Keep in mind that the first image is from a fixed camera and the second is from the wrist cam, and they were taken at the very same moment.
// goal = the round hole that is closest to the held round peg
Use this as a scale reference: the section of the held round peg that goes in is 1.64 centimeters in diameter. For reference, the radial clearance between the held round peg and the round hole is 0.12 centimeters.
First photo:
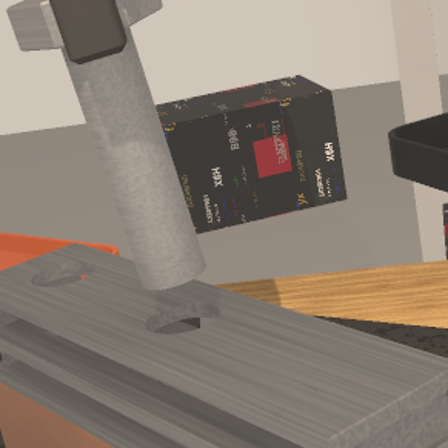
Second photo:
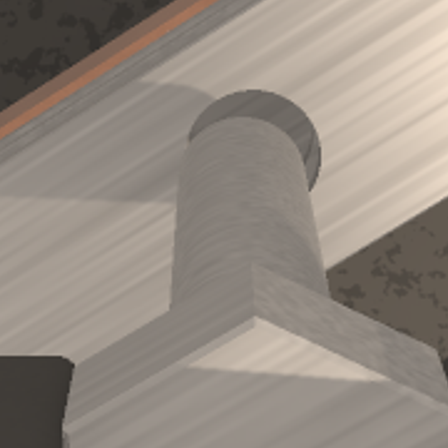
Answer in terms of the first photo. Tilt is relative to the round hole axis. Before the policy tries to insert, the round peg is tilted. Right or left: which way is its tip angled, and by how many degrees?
Right, 6 degrees
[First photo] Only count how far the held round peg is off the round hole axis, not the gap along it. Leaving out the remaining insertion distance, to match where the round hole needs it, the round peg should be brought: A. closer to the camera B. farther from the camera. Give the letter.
A
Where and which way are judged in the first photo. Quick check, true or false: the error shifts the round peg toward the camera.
False
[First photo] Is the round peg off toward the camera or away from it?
away
